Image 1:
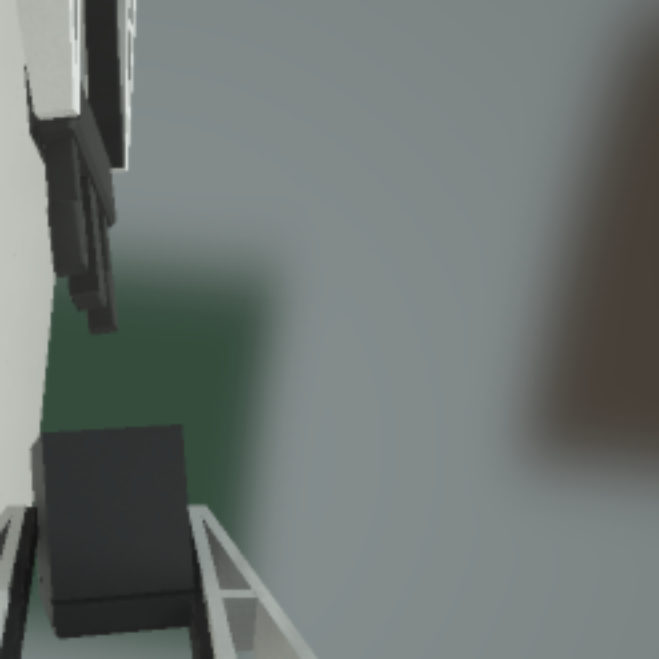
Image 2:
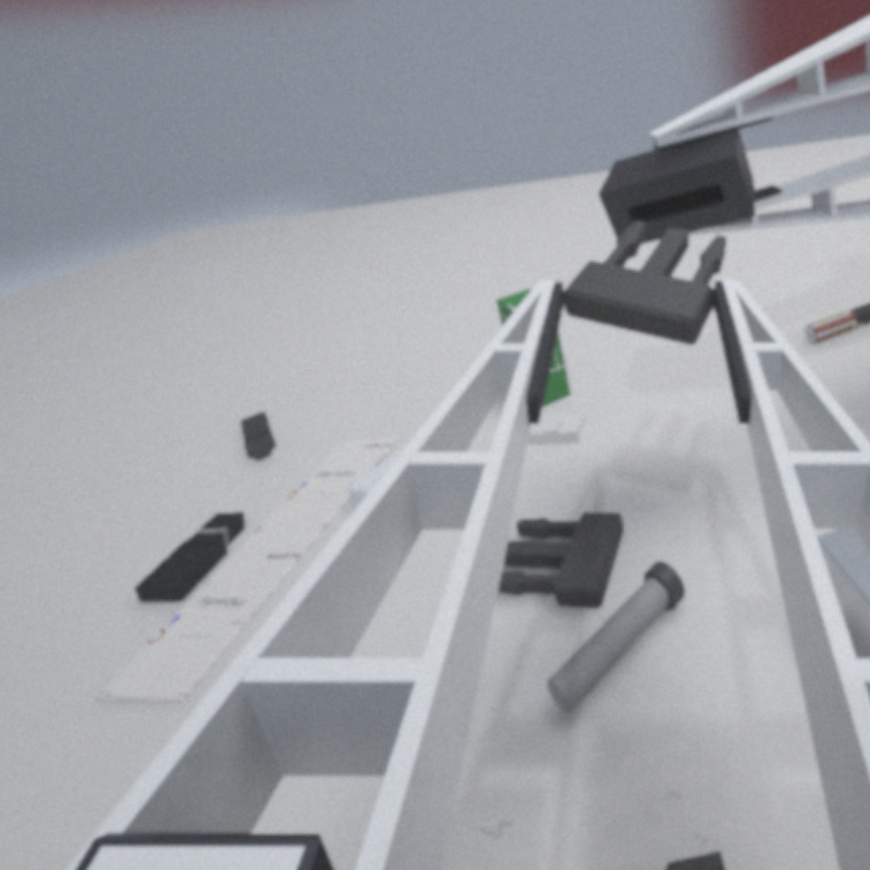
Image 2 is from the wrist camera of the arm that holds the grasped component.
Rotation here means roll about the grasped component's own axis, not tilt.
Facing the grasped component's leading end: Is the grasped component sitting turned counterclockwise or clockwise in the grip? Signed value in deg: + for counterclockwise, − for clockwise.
-2

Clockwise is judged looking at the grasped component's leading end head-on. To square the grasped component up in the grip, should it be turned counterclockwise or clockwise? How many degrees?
counterclockwise, 2°

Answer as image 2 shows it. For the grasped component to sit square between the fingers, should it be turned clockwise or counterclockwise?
clockwise
